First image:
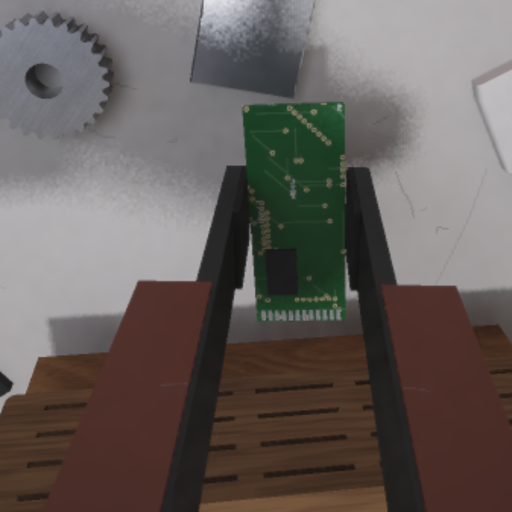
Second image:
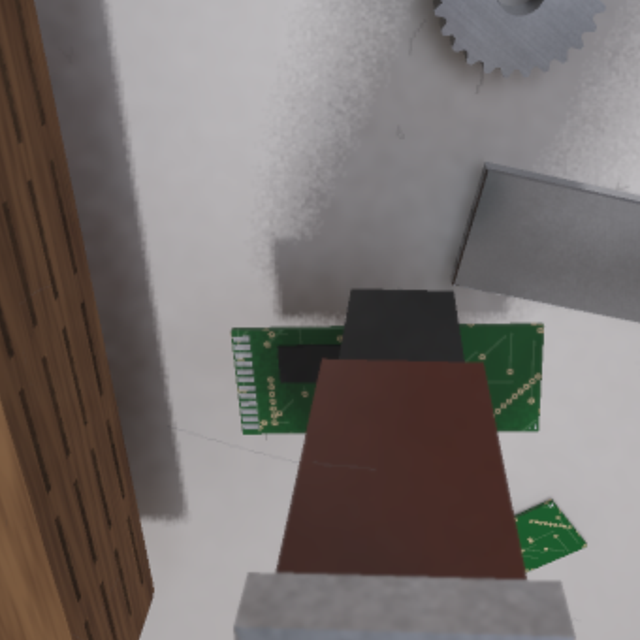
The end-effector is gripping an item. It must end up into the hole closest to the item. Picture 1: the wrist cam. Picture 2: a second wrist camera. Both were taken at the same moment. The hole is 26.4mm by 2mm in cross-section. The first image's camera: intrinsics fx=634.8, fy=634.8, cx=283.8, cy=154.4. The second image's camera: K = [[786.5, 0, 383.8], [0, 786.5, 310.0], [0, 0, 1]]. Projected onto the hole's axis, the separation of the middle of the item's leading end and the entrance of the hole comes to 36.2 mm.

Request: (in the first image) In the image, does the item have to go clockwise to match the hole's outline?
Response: No.
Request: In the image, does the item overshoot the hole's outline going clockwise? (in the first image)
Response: Yes.
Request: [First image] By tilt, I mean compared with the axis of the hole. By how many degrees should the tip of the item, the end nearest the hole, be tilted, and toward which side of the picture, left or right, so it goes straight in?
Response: 2.7° to the left
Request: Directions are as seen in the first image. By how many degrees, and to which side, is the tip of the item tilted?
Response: 2.7° to the right
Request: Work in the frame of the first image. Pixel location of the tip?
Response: (301, 319)
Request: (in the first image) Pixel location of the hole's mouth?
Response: (299, 412)
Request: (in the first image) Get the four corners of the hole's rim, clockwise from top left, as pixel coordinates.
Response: (257, 413), (339, 407), (340, 411), (258, 418)
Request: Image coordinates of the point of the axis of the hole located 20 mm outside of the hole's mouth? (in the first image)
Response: (300, 363)
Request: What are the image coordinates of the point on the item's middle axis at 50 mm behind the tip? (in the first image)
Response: (295, 165)
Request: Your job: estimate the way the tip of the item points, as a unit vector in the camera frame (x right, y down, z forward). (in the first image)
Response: [0.04, 0.92, 0.39]
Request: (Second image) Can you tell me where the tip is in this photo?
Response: (237, 382)
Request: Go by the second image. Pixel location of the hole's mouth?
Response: (75, 378)
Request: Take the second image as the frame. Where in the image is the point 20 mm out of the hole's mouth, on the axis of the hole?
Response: (164, 380)
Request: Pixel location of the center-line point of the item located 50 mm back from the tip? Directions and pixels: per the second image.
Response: (462, 379)
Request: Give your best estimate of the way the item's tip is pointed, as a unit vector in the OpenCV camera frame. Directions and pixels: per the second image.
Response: [-1.00, 0.02, 0.04]
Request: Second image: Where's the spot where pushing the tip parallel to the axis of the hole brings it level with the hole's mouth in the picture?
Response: (75, 378)
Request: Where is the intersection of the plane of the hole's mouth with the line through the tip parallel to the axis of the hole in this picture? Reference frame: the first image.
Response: (299, 412)
